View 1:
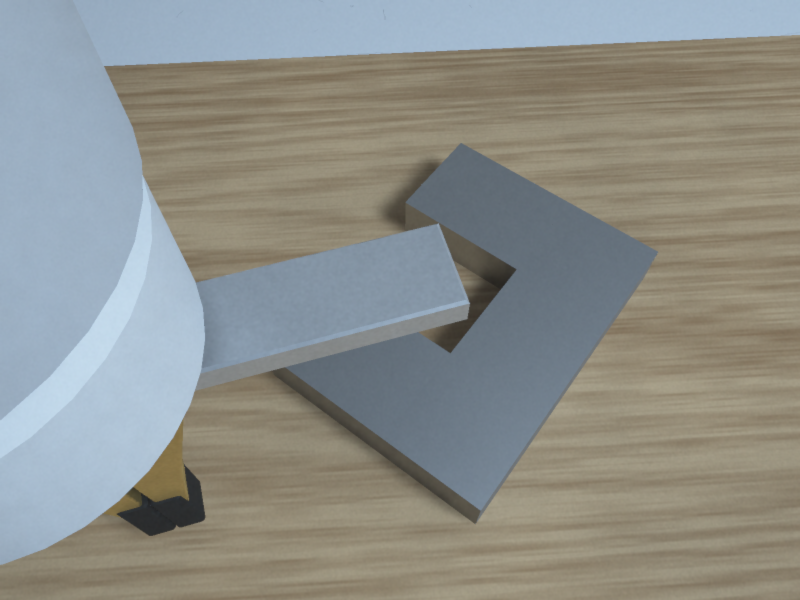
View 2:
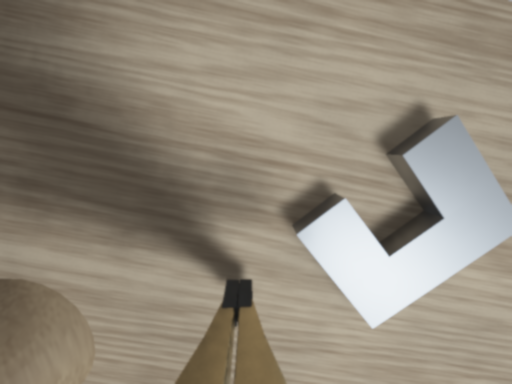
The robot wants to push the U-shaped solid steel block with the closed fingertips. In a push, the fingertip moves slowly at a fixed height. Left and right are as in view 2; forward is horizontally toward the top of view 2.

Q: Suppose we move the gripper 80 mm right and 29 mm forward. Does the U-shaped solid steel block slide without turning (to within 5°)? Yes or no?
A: Yes
